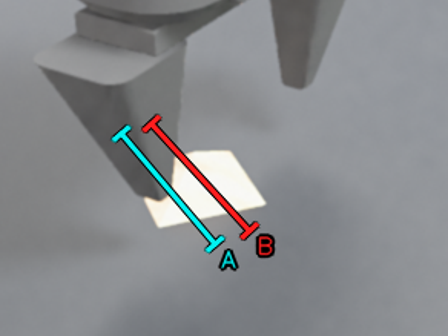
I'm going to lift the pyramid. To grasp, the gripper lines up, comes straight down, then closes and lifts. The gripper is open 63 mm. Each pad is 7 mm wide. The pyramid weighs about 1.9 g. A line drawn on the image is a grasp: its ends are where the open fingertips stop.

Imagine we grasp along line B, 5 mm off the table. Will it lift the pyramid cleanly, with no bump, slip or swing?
No.
